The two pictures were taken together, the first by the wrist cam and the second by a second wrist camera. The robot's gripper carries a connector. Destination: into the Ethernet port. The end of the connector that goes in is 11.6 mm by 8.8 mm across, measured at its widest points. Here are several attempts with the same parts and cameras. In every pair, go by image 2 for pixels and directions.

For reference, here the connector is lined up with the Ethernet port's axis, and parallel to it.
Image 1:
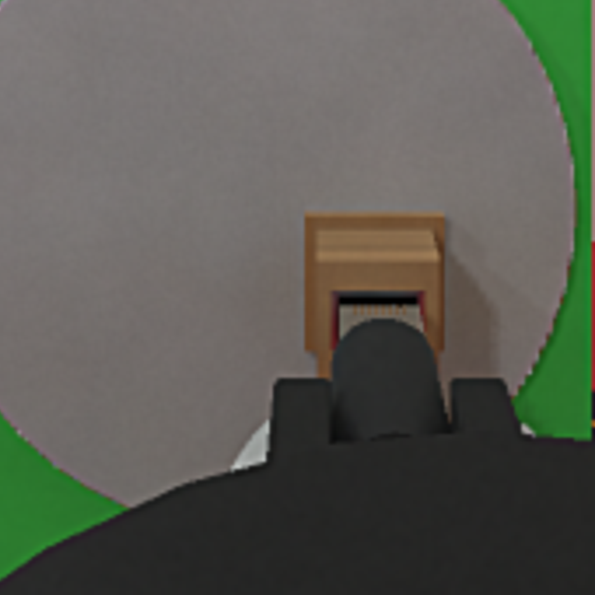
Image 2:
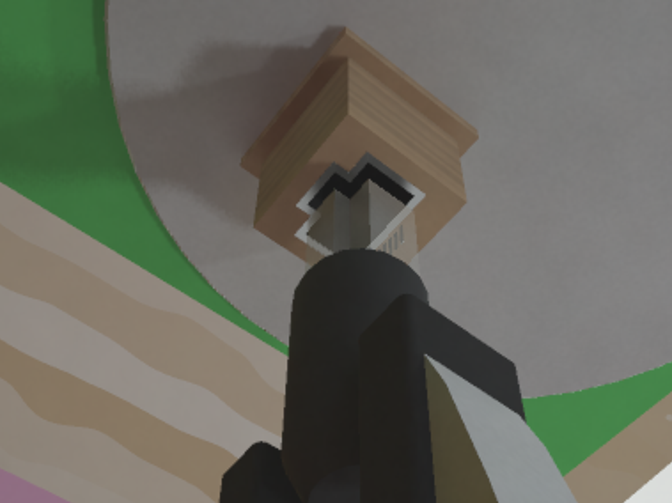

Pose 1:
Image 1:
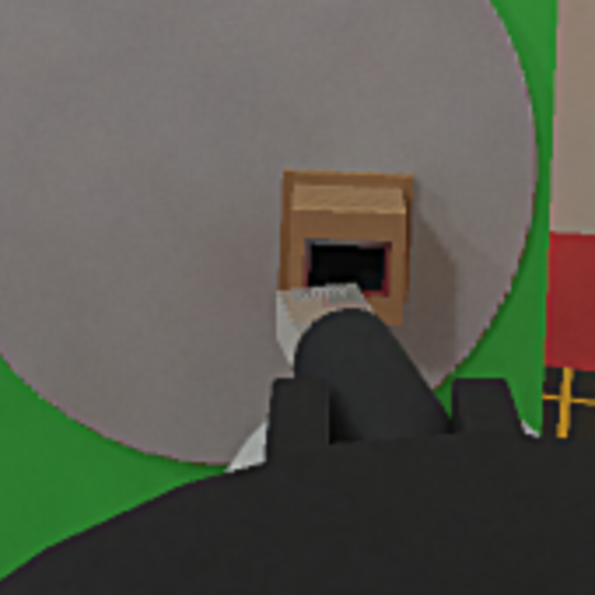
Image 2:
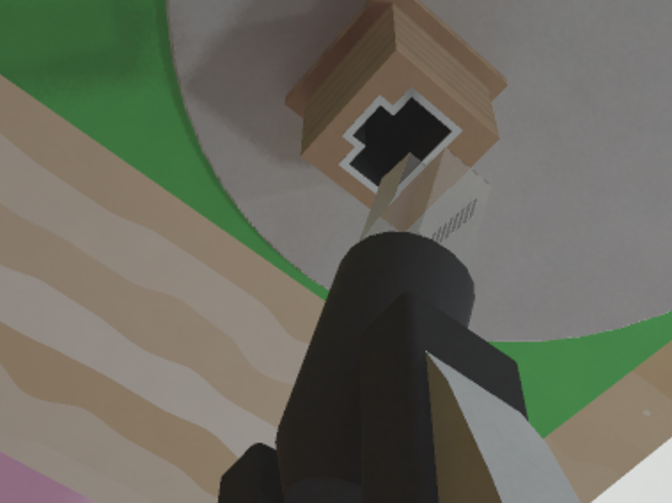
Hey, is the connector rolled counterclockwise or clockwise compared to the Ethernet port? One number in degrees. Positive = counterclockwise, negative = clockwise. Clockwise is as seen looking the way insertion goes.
2
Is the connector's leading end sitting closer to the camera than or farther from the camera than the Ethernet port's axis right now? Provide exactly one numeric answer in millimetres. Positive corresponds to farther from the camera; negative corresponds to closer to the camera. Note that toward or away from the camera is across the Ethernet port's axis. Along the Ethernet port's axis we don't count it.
-3
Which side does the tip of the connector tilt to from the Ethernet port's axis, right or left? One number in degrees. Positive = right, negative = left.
15
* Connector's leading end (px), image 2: [433, 195]

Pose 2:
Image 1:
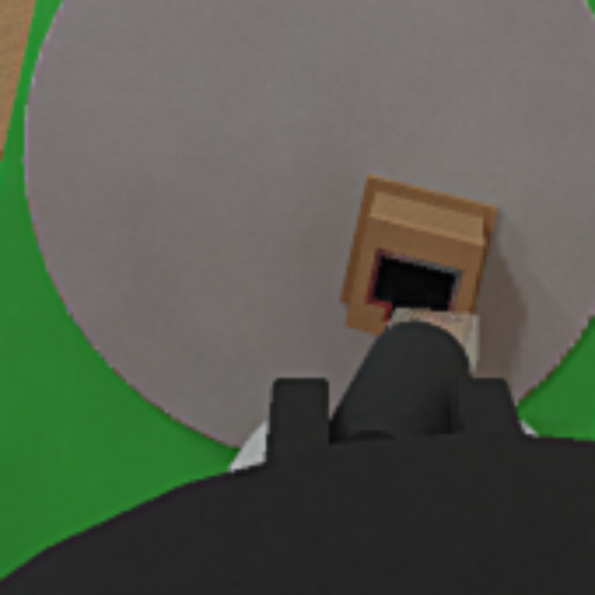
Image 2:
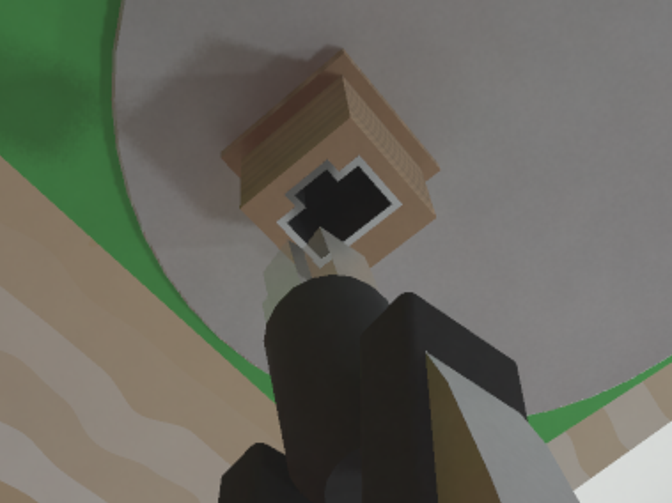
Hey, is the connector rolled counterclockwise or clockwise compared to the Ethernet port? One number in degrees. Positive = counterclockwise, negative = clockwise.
13
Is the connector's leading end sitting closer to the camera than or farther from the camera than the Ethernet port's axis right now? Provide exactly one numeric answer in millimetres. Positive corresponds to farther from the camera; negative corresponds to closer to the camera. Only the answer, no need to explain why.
1
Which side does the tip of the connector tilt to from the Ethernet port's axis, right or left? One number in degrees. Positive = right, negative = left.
-5
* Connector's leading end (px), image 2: [312, 279]

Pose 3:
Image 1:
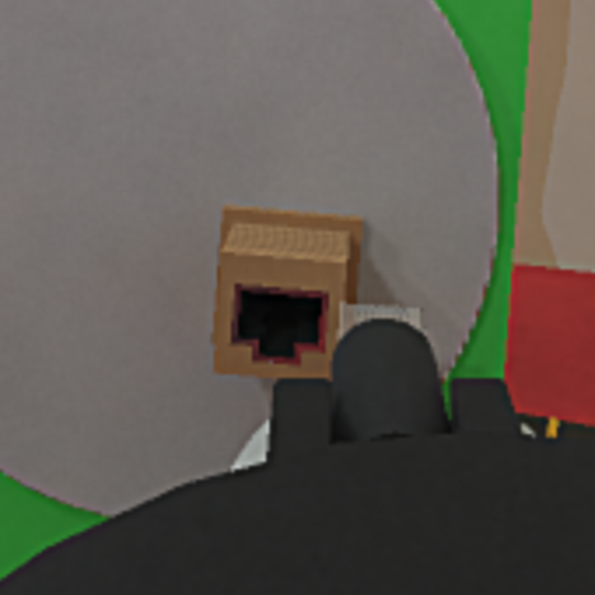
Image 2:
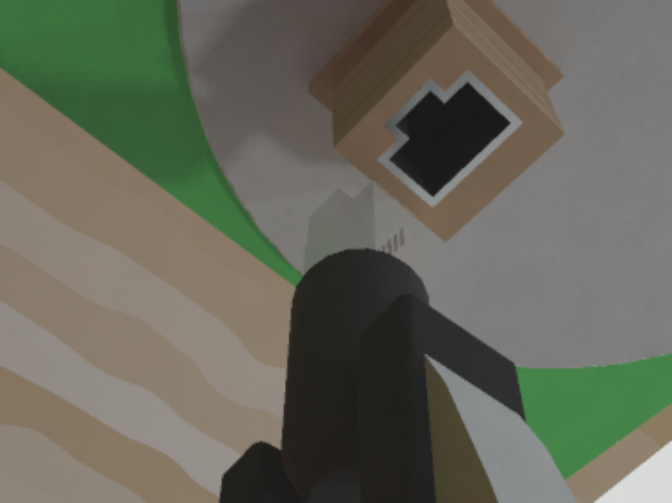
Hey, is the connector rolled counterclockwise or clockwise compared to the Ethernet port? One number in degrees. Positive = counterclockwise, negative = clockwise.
1
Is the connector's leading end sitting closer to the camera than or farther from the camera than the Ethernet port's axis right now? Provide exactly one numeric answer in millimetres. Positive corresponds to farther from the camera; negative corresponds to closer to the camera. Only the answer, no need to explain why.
9
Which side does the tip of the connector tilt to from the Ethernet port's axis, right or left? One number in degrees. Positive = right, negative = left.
2
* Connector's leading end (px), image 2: [359, 229]

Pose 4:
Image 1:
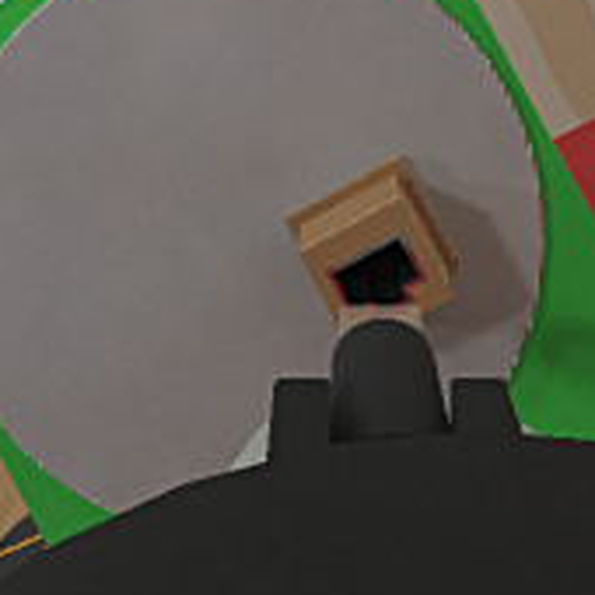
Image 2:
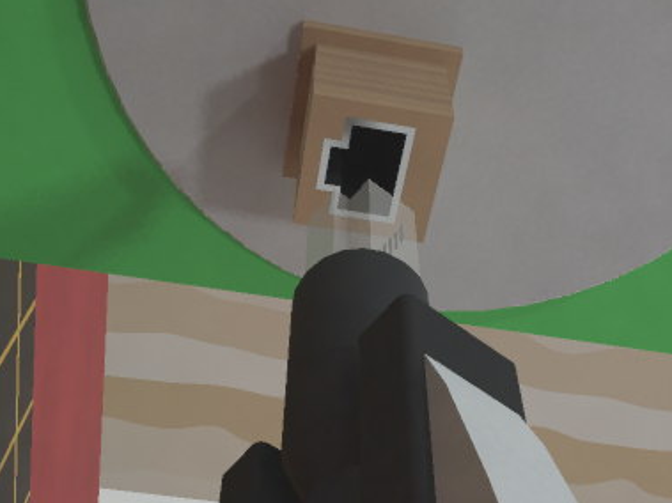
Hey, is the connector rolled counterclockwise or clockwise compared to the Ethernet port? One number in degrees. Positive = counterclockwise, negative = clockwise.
-28
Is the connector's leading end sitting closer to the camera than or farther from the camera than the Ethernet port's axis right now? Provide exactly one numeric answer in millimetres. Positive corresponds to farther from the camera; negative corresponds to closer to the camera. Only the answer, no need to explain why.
-2
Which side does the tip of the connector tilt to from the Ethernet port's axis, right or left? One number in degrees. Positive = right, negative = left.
0
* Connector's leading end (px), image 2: [359, 229]
